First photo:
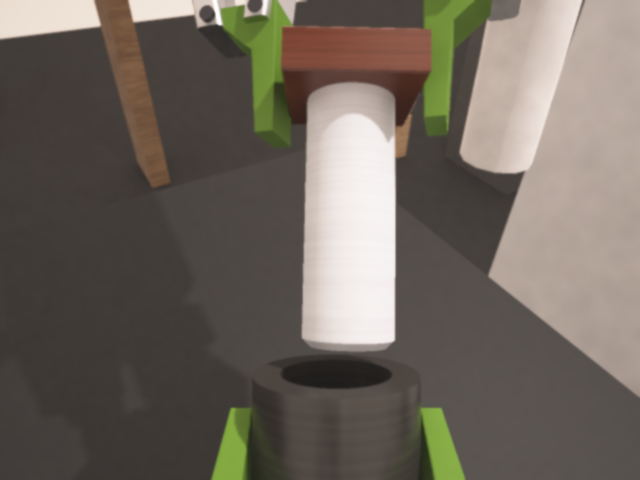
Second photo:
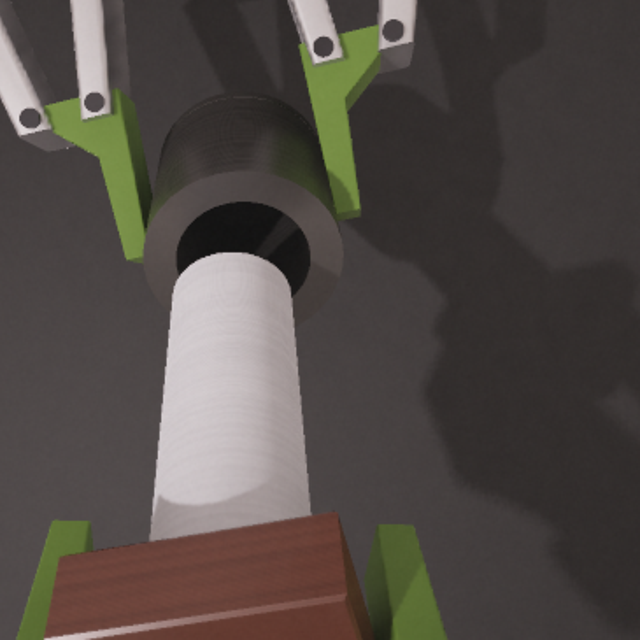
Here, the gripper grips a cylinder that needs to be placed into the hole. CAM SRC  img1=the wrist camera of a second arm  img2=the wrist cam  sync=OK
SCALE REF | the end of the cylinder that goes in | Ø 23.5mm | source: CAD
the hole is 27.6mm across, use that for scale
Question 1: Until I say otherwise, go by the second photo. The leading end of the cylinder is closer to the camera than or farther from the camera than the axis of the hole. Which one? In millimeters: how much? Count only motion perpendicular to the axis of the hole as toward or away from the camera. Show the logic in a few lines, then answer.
The second photo: tip at [232, 292], hole at [243, 260]
The first photo: tip at [347, 346], hole at [335, 372]
Let g be the gap along the axis, d the offset away from the second photo's camera, and s the offset to the right in the second photo
s ≈ -2.3 mm
In the second photo it looks 6.4 mm out along the axis: 0.54 g + 0.84 d + 0.01 s = 6.4
In the first photo it looks 6.4 mm out along the axis: 0.97 g + 0.24 d + 0.05 s = 6.4
Solving: g = 5.7 mm, d = 4.0 mm
Answer: 4.0 mm farther

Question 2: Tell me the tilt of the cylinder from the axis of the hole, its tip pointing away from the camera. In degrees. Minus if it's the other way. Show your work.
If it were straight, the cylinder would be seen about 35° from end-on
It's seen about 40° from end-on
Its rear end leans 40 - 35 = 5° farther from the camera, so its tip points closer to the camera
Answer: -5
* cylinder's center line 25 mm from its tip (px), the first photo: [349, 248]
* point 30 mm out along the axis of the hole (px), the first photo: [335, 251]
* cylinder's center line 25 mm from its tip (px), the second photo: [232, 385]
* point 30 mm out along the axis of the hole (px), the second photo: [244, 355]
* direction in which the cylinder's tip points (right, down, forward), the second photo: [-0.02, -0.58, 0.82]
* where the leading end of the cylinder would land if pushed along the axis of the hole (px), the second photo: [232, 276]
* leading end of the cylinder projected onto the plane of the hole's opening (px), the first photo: [347, 369]
